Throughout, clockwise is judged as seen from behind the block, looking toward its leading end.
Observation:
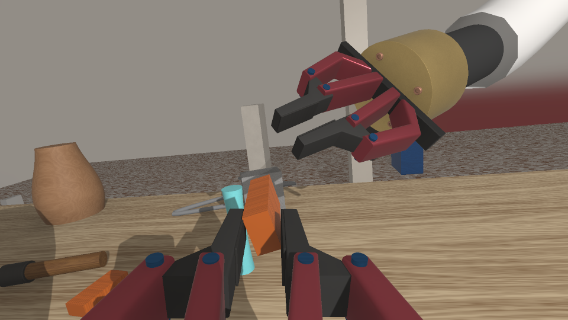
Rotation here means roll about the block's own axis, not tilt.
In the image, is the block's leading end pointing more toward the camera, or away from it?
Away
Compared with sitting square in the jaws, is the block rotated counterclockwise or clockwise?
Counterclockwise
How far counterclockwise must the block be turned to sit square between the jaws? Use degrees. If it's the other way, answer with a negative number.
-19
